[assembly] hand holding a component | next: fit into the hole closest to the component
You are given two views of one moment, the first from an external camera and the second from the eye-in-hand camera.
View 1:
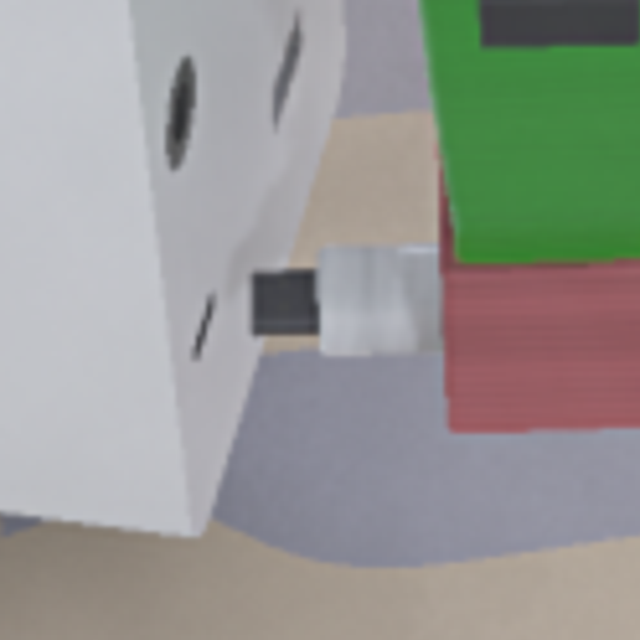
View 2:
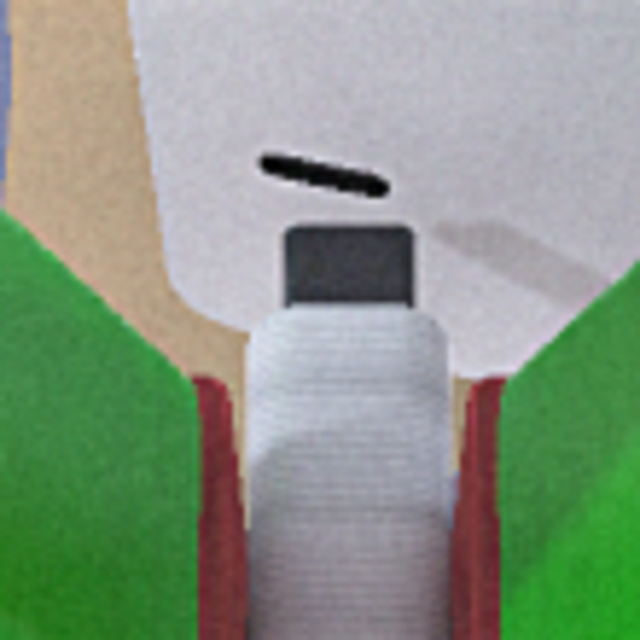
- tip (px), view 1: (251, 303)
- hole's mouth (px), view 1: (204, 326)
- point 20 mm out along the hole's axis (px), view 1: (396, 350)
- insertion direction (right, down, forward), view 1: [-0.99, -0.12, 0.08]
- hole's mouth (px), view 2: (324, 175)
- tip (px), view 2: (349, 231)
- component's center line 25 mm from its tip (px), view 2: (349, 606)
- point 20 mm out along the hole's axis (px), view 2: (250, 455)
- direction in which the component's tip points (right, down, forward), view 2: [0.00, -0.96, 0.29]
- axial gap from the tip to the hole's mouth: 4.4 mm
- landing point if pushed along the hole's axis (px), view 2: (364, 171)
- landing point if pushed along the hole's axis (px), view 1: (209, 298)
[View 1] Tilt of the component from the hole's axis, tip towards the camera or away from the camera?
towards
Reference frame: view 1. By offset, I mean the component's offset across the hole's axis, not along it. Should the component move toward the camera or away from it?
toward
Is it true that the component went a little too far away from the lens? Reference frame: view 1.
Yes
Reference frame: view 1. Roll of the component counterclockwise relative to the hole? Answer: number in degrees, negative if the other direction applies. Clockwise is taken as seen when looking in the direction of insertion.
0.0
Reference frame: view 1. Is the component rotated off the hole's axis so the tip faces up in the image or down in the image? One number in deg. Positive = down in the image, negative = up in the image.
9.2
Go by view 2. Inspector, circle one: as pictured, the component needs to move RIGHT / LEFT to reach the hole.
Left
